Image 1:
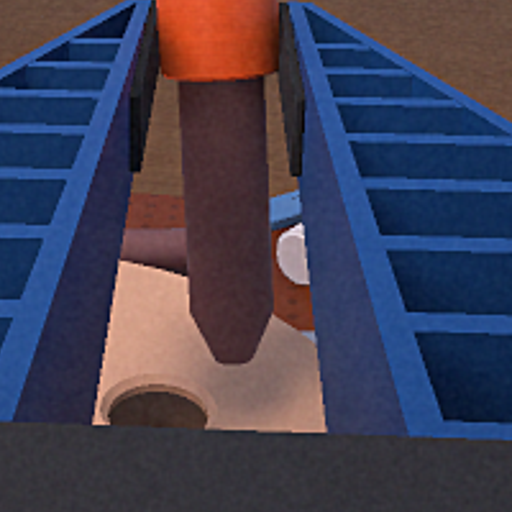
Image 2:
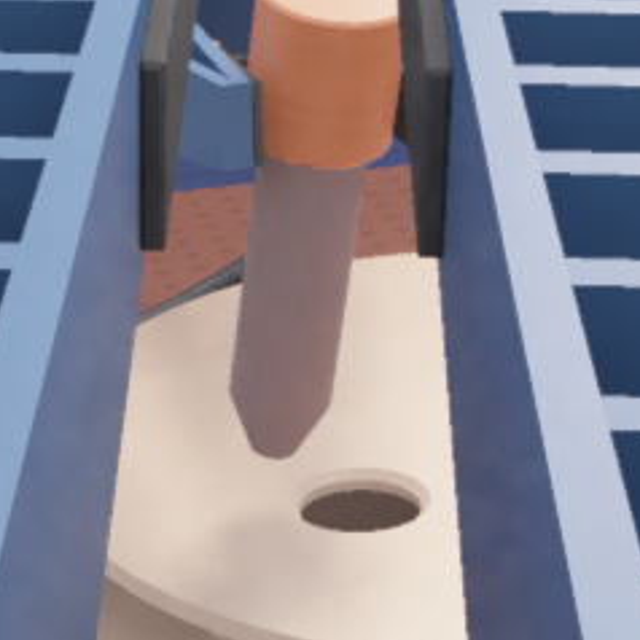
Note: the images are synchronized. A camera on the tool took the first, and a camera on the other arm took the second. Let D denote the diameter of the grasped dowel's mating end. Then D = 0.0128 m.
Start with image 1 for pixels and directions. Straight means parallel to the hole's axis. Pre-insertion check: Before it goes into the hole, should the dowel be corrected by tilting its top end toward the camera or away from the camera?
Its top end should be tilted 11° toward the camera.
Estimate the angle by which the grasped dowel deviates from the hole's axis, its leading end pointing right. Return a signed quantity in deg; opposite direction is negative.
5
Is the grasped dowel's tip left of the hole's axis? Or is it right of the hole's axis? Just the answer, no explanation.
right
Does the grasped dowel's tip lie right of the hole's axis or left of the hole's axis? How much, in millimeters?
right, 11.3 mm
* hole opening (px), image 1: (158, 407)
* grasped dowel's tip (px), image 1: (233, 356)
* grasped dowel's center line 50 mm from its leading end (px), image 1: (218, 31)
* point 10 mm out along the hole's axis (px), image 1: (160, 353)
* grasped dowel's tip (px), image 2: (273, 445)
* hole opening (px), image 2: (359, 499)
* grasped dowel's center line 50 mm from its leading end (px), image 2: (321, 88)
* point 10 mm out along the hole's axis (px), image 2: (357, 427)
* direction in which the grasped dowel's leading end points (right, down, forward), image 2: [-0.10, 0.89, 0.44]
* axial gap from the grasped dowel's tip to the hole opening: 9.7 mm
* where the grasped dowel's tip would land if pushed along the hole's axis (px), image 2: (275, 515)
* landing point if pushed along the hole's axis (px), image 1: (230, 409)
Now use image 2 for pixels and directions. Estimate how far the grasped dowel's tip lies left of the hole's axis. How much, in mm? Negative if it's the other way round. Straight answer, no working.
10.7
